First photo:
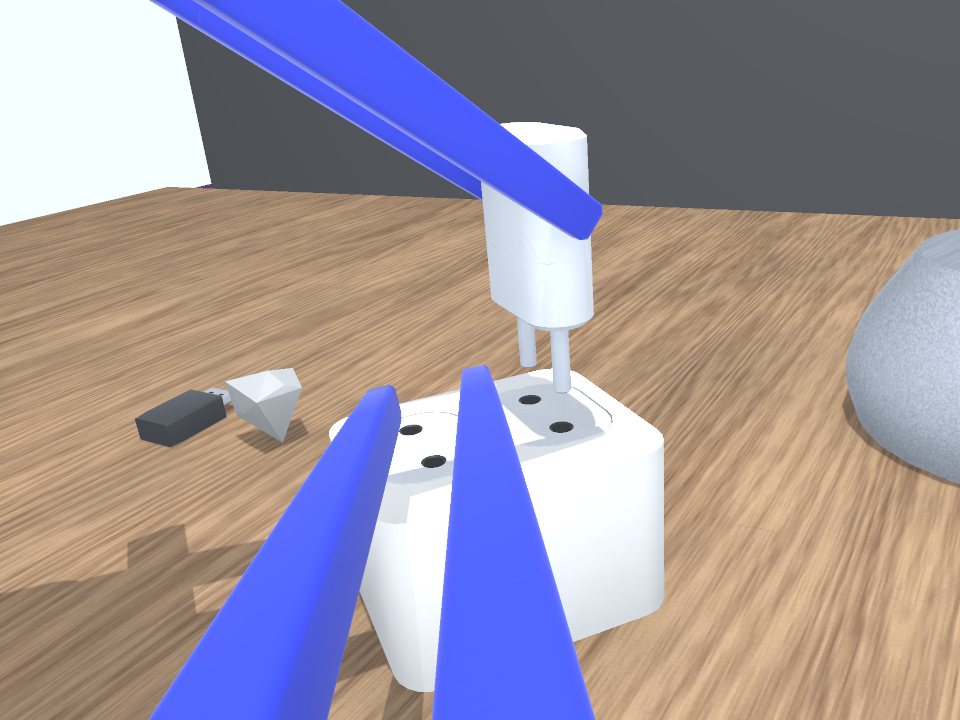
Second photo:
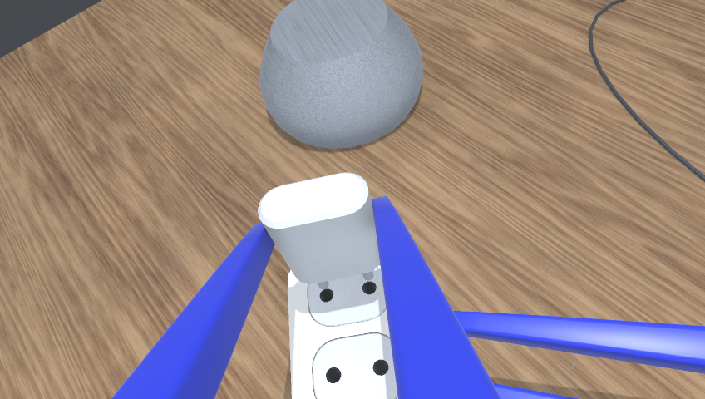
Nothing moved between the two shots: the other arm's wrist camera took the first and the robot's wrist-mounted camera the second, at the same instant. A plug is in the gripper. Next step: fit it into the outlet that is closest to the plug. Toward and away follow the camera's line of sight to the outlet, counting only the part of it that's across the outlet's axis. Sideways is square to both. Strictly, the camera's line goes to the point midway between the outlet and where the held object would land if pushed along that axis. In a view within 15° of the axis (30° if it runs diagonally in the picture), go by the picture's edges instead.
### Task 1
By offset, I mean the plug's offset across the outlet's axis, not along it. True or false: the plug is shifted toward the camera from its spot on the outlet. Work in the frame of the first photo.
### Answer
True
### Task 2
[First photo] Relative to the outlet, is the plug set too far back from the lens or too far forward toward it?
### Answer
Too far forward toward the lens, 1.1 mm.
